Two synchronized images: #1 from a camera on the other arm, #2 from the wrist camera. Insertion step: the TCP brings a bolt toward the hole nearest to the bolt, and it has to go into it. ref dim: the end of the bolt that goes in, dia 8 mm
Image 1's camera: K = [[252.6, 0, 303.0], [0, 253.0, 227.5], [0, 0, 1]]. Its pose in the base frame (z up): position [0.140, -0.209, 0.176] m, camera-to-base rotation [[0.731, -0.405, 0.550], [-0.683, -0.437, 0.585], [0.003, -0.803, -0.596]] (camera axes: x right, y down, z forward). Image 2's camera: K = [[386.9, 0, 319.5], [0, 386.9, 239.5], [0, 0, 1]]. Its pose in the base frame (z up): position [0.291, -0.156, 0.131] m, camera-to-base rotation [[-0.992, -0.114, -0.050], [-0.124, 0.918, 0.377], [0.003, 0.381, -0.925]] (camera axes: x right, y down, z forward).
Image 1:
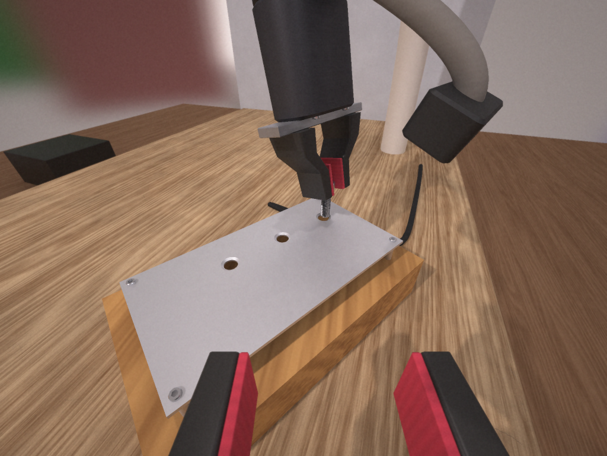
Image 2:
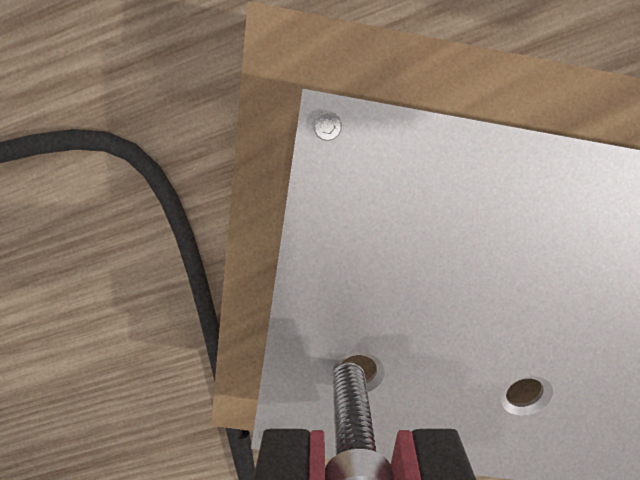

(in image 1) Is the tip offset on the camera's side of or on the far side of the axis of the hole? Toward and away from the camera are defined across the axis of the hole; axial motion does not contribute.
far side

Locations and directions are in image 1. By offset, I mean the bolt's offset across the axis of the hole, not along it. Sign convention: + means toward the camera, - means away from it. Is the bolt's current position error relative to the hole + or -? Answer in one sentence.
The error is -.

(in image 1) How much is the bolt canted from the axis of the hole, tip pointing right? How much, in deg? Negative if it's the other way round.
0

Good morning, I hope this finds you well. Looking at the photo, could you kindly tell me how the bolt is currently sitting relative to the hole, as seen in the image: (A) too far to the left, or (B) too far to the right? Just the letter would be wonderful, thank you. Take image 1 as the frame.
B
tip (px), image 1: (325,215)
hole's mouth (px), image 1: (323,216)
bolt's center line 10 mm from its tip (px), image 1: (325,205)
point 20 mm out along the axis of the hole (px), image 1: (324,195)
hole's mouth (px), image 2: (358,373)
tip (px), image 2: (348,374)
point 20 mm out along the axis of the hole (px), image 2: (368,445)
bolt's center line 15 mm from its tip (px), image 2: (353,425)
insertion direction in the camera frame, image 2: [0.00, -0.38, 0.92]
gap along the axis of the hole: 0 mm
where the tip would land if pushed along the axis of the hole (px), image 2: (348,374)
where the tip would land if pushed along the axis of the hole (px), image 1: (324,215)
